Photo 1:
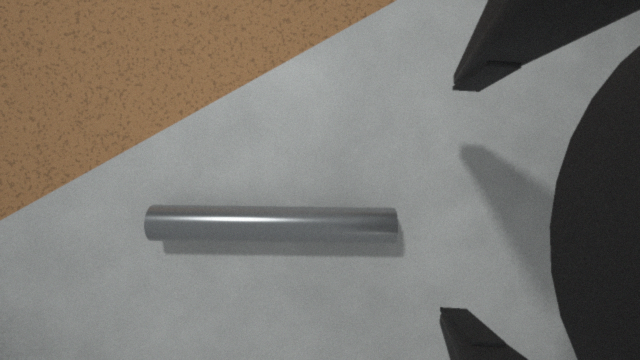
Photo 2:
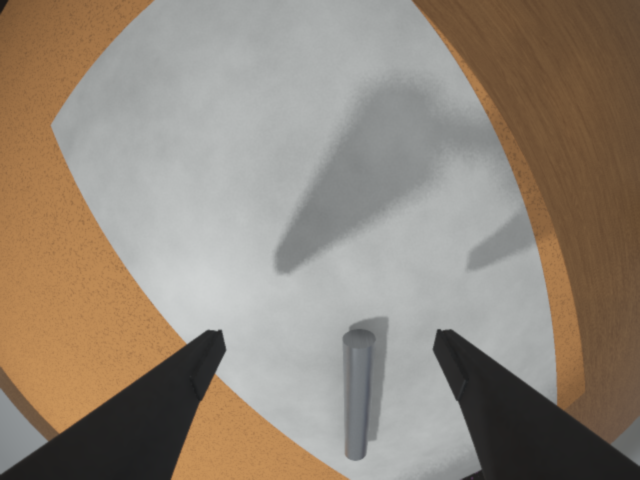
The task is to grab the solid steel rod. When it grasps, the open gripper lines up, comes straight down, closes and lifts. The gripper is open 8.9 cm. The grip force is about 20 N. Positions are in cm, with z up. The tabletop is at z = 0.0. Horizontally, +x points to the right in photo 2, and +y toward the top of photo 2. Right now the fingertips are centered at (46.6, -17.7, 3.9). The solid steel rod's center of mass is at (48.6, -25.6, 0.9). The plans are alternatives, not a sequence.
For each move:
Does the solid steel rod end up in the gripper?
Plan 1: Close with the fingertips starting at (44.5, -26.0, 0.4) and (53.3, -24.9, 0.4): Yes
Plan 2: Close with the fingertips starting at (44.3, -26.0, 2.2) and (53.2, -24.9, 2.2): No
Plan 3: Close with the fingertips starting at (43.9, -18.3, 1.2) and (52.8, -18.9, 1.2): No
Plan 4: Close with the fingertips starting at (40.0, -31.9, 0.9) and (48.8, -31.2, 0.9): No
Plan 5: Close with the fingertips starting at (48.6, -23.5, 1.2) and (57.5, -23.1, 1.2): No
